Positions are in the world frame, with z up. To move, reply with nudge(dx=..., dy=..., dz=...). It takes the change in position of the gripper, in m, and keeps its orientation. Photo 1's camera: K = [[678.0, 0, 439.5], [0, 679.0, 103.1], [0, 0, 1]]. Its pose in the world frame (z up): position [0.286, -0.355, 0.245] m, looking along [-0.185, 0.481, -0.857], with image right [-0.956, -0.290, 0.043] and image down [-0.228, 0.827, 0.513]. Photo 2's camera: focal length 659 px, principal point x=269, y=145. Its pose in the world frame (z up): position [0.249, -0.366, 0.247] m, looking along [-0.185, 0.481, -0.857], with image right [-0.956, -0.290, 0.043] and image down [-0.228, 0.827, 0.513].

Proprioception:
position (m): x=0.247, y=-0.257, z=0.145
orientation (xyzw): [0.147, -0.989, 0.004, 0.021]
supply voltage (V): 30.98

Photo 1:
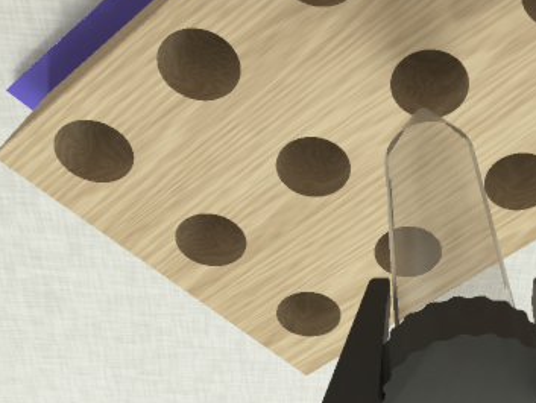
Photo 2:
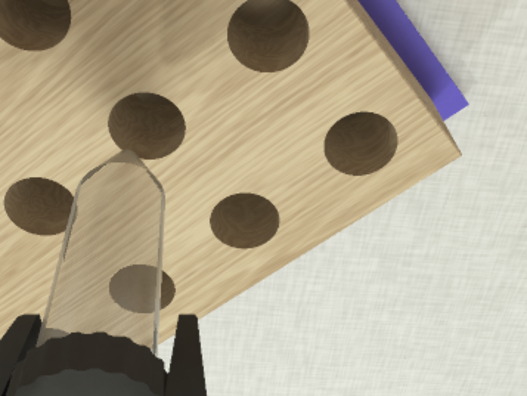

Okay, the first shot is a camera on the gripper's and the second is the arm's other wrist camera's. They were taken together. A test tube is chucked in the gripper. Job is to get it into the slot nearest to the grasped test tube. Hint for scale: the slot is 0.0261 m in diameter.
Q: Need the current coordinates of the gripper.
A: x=0.247, y=-0.257, z=0.145

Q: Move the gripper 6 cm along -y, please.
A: nudge(dx=0.000, dy=-0.060, dz=0.000)

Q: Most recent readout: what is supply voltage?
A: 30.98 V
